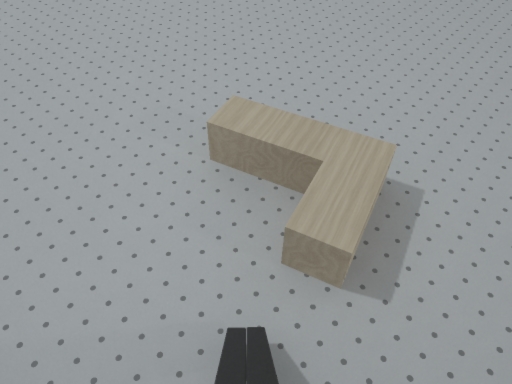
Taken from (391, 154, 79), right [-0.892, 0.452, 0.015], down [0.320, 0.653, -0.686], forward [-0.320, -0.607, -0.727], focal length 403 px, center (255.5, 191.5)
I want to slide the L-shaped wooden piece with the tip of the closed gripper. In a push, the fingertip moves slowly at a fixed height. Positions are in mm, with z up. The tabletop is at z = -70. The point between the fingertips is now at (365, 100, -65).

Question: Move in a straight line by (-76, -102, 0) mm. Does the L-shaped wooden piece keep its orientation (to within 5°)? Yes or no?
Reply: No

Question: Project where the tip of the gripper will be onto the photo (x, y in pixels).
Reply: (287, 129)

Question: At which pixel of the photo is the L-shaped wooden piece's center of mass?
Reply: (307, 172)

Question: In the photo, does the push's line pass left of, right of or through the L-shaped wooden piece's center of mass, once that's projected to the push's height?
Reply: Left of it
